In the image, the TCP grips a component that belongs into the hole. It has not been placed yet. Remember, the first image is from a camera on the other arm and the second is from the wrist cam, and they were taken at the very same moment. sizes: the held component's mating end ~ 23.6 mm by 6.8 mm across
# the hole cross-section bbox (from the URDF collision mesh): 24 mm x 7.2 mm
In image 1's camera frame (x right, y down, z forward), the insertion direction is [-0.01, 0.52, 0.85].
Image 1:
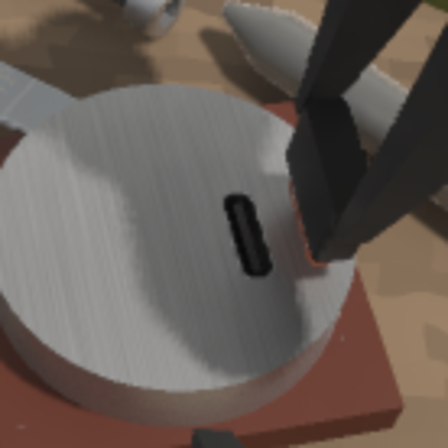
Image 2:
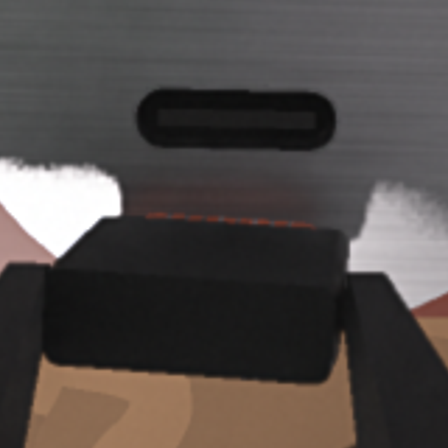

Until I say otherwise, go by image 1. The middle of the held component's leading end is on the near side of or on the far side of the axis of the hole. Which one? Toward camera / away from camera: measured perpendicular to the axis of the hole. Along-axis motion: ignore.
far side
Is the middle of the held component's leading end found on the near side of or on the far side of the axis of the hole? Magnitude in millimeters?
far side, 6.4 mm
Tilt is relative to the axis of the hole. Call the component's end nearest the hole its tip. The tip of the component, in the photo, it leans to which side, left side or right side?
left
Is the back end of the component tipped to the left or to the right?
right
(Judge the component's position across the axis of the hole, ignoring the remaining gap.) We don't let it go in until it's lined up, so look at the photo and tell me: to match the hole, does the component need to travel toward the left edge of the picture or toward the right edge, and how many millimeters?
Toward the left edge, 13.2 mm
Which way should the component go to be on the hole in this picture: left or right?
left
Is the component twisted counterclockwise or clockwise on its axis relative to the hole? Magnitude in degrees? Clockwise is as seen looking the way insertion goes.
clockwise, 1°
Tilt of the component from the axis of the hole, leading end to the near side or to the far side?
far side
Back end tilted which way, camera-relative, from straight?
Toward the camera.
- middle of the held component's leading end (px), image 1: (310, 220)
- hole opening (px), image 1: (247, 234)
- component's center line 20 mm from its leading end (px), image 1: (330, 179)
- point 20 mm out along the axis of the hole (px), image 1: (259, 182)
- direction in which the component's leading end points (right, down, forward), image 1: [-0.04, 0.39, 0.92]
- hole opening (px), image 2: (236, 119)
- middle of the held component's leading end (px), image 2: (230, 245)
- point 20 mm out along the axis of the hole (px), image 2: (240, 150)
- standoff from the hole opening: 3.0 mm
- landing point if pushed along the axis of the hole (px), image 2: (229, 238)
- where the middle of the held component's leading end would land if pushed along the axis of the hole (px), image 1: (308, 228)
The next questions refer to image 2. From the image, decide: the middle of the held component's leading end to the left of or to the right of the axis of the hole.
left
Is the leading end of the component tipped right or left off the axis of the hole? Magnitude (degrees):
right, 9°
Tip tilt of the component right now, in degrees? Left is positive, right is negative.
-9°
